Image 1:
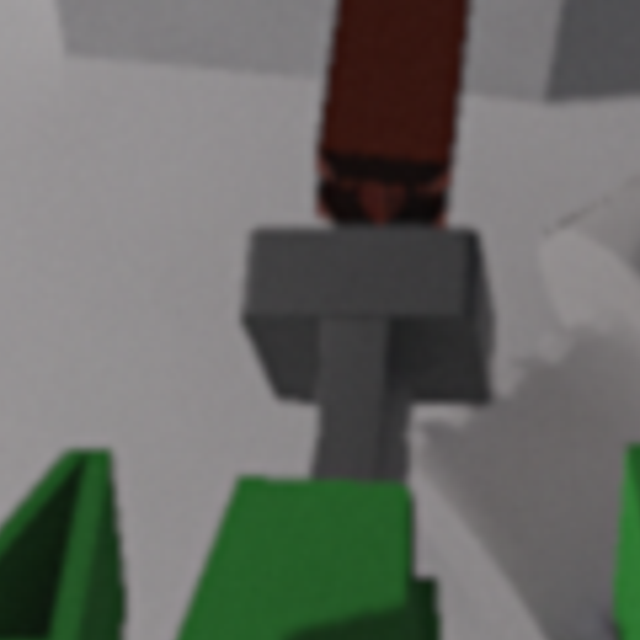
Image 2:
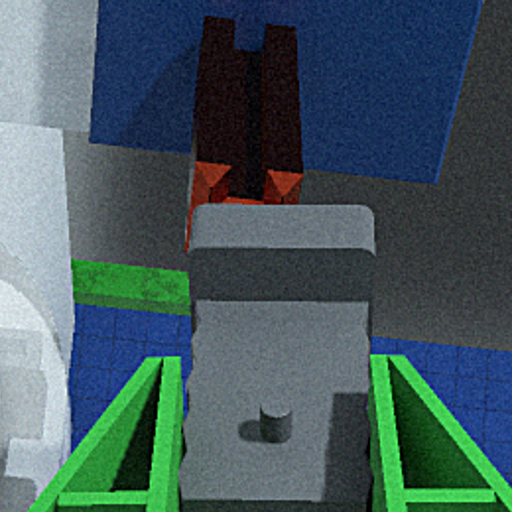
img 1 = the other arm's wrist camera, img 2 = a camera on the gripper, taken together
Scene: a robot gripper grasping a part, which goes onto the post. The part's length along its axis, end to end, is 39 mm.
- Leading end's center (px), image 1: (376, 275)
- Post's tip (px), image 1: (380, 208)
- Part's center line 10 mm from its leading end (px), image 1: (369, 379)
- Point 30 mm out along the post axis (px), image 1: (343, 510)
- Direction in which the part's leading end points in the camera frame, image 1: [0.07, -0.95, 0.29]
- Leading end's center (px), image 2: (283, 276)
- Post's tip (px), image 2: (242, 223)
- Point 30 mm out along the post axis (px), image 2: (240, 381)
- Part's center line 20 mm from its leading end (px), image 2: (278, 391)
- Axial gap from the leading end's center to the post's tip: 9 mm
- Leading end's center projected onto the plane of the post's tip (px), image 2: (281, 231)
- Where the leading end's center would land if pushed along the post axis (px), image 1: (388, 183)
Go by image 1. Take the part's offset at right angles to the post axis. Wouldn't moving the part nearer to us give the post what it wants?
No
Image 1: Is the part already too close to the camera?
Yes
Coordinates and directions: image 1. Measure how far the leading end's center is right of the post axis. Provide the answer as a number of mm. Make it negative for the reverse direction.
0
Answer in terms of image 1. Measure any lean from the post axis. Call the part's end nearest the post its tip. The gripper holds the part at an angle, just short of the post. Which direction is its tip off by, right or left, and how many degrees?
Left, 2.4 degrees
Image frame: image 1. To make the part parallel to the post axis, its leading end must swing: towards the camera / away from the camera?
Away
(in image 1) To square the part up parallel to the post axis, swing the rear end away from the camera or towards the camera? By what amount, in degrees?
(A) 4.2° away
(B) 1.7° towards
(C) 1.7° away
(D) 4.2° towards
B
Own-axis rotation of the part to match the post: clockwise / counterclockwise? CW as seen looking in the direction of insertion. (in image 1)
Clockwise
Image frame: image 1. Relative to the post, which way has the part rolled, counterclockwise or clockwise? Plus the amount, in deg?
8.7° counterclockwise
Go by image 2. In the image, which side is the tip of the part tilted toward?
Right
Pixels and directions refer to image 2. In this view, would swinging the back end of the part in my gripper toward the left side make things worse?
Yes
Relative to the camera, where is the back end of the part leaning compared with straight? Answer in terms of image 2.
Away from the camera
